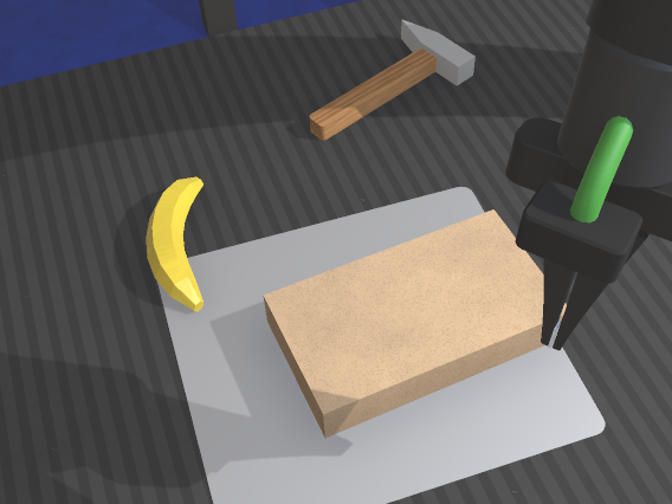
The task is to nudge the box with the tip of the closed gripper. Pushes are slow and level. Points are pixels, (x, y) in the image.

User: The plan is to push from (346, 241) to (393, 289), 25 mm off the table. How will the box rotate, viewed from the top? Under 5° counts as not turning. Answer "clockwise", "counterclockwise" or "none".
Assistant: none
